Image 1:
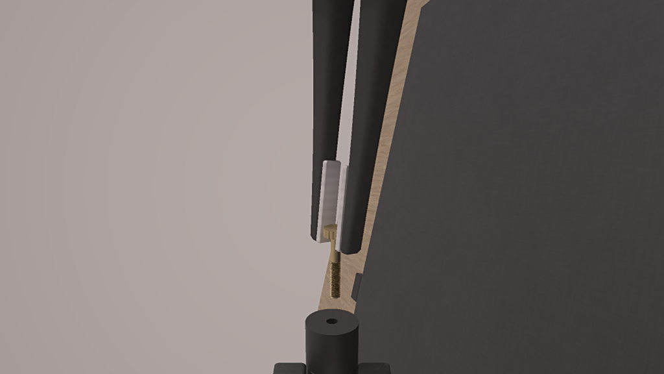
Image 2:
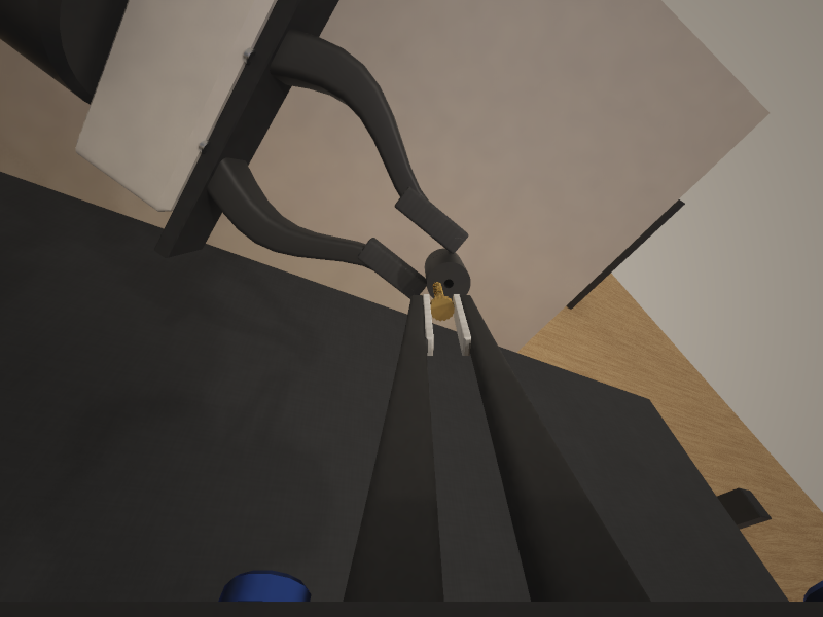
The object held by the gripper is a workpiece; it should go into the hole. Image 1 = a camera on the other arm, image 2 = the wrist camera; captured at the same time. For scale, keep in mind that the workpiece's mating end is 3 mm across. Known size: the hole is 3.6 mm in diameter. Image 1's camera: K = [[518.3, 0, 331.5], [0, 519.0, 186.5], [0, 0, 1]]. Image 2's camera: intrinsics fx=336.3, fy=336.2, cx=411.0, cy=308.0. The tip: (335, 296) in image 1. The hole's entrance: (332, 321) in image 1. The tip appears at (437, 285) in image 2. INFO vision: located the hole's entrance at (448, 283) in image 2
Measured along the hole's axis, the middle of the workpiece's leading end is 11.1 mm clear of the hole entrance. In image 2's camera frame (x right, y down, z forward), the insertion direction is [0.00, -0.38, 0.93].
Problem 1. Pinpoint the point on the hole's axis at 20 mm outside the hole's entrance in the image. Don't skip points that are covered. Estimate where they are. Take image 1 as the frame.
(332, 260)
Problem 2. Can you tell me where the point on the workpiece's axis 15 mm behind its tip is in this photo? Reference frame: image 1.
(335, 247)
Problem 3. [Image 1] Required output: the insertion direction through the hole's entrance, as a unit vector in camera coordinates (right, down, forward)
[0.00, 0.97, 0.24]
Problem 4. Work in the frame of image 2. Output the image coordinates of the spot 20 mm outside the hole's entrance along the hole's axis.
(455, 303)
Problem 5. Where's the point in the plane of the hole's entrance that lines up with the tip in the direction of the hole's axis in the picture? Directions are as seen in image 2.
(435, 276)
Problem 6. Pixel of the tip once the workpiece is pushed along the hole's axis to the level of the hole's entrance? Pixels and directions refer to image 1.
(335, 331)
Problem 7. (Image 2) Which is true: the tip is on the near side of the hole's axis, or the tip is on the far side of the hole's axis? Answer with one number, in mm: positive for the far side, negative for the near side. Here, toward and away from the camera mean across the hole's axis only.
-4.2
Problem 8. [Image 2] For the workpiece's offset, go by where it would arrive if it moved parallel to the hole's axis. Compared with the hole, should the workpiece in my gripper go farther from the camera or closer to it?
It should go farther from the camera.
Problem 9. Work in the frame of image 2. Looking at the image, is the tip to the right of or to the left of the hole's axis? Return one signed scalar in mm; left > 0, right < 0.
4.2
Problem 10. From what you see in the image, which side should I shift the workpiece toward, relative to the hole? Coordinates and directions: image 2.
The right
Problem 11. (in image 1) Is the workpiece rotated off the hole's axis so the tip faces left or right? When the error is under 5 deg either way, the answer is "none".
none
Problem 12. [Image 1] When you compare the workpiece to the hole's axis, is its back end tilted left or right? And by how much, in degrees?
0 deg
